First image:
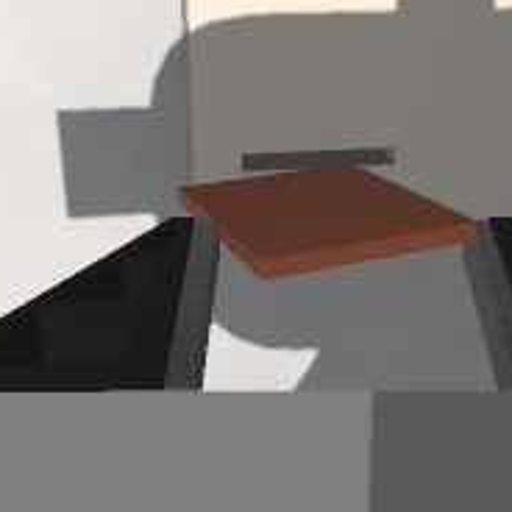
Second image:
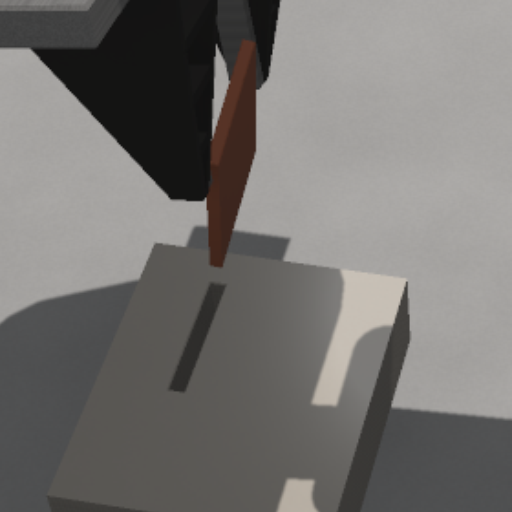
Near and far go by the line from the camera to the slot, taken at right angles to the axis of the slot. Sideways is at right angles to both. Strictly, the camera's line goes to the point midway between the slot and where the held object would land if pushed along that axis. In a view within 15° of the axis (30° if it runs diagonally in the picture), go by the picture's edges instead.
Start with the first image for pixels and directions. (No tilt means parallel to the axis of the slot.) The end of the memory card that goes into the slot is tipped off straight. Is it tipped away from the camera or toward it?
away
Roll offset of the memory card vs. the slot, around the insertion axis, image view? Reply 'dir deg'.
ccw 2
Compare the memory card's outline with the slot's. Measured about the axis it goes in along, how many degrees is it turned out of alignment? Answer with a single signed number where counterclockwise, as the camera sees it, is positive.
+2 degrees
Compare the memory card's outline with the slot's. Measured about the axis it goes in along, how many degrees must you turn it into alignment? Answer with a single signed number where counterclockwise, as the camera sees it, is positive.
-2 degrees
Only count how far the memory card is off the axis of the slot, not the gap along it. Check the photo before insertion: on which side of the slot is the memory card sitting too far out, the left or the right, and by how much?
The left, 8 mm
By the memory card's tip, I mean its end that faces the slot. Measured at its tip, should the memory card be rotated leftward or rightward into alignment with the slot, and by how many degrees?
Rightward, 14°
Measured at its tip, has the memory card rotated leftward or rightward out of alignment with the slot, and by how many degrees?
Leftward, 14°
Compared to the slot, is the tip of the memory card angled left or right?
Left.
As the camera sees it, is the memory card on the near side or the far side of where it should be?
the near side
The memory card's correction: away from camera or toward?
Away from the camera.
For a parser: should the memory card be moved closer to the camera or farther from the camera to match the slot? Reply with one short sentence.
It should be moved farther from the camera.
